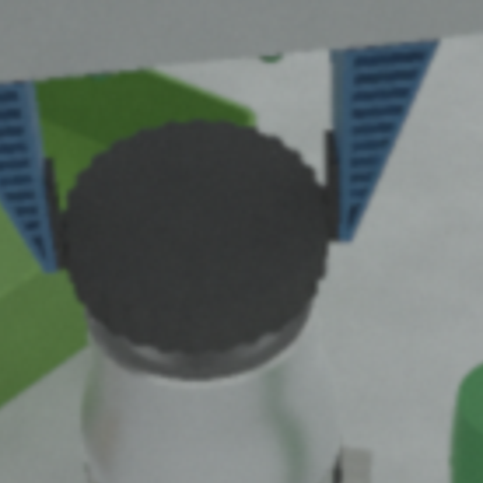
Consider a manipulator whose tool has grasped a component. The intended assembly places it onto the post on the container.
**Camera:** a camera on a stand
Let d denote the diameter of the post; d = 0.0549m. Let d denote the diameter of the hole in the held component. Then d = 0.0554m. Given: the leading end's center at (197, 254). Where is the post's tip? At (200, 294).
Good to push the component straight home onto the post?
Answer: Yes. It's lined up and straight, so slide it straight on.
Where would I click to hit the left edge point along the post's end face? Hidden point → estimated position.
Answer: (88, 303)
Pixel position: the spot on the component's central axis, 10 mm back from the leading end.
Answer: (195, 224)
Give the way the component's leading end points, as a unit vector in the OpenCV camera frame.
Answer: [0.06, 0.62, 0.78]
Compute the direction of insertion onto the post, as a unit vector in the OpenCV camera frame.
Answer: [0.06, 0.62, 0.78]
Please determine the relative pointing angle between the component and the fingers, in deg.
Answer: 0
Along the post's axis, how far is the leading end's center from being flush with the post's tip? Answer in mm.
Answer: 13.4 mm
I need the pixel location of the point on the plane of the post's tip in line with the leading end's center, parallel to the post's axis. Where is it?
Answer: (200, 294)
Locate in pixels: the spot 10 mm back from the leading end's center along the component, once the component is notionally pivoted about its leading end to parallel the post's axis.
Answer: (195, 224)
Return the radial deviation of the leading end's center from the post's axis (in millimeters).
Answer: 0.1
